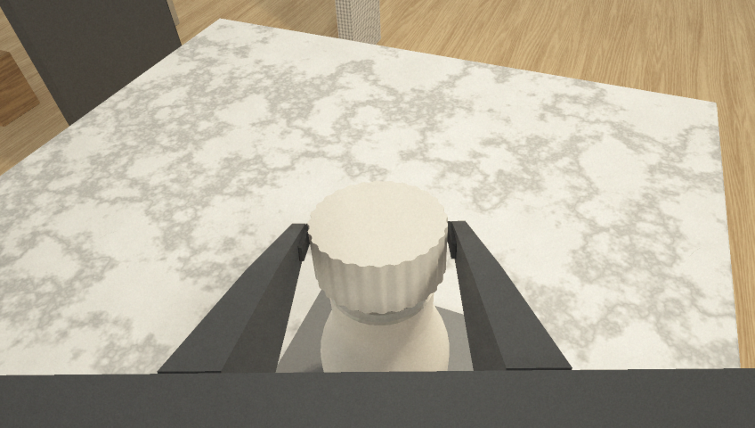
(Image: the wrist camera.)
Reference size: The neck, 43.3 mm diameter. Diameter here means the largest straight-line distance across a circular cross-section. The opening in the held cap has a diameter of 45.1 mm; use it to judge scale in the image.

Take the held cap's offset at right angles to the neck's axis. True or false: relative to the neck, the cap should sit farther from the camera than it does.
True
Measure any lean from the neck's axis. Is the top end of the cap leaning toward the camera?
No
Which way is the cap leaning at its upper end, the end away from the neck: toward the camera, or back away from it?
Back away from it
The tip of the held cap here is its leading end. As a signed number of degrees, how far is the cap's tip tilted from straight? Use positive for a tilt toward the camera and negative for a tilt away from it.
+8.8°
